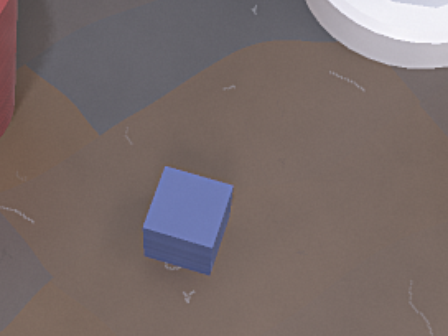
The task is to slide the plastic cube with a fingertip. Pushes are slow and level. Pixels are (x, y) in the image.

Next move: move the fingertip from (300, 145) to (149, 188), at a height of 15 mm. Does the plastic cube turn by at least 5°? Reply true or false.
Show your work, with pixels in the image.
In the image, it goes mostly left.
The center of mass is at (187, 221).
The push's line passes above the center of mass.
Pushing left, above the center of mass, turns it counterclockwise.
Answer: true
